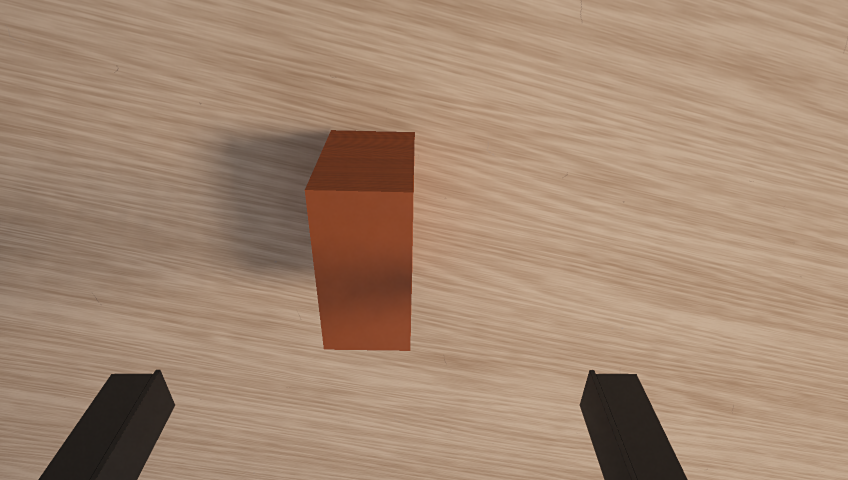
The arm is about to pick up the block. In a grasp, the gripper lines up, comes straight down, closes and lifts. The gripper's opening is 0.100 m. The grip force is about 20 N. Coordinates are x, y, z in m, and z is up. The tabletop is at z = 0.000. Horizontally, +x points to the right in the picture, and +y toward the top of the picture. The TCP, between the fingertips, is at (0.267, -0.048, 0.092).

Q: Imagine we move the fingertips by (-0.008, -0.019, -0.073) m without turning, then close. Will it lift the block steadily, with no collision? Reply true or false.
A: true

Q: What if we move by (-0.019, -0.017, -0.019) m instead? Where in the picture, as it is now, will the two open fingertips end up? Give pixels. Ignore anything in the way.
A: (149, 373) and (491, 373)

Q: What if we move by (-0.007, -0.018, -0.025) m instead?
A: (198, 361) and (526, 361)

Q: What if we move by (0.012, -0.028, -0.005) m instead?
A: (246, 440) and (602, 439)

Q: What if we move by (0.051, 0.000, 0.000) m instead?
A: (381, 386) and (793, 386)

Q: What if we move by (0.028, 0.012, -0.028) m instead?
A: (302, 275) and (663, 276)

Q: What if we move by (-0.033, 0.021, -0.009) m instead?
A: (15, 298) and (447, 299)
